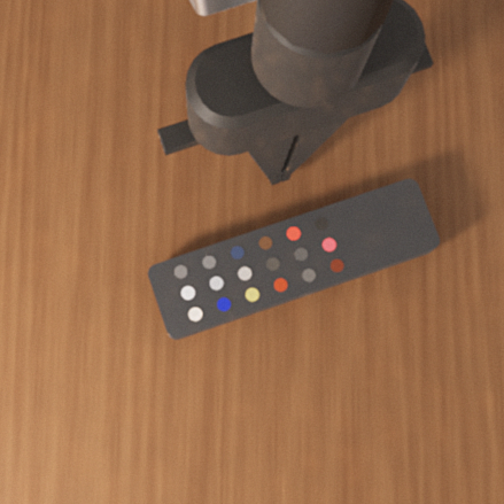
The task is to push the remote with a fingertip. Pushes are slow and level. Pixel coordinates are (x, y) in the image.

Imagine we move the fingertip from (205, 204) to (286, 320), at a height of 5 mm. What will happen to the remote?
It slides, and turns counterclockwise by about 35° (seen from above).
